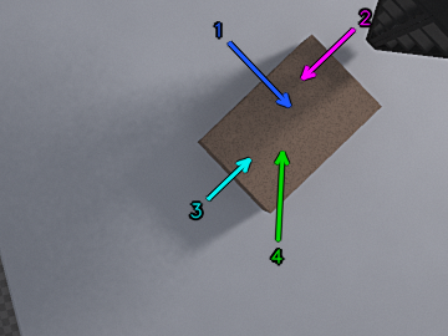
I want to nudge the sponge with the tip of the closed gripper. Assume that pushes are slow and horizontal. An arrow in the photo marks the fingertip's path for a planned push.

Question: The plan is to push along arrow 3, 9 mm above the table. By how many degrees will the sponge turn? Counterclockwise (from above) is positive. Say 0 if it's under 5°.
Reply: 0
